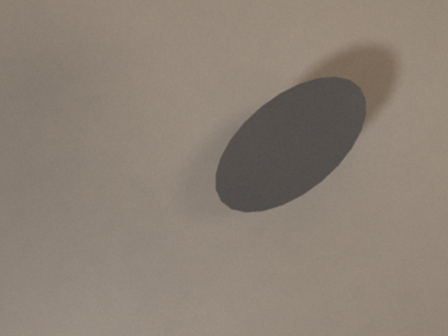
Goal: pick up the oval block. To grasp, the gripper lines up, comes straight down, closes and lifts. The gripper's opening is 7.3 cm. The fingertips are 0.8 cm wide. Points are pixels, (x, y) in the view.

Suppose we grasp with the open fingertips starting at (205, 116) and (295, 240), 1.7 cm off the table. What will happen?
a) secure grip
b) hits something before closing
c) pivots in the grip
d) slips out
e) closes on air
a
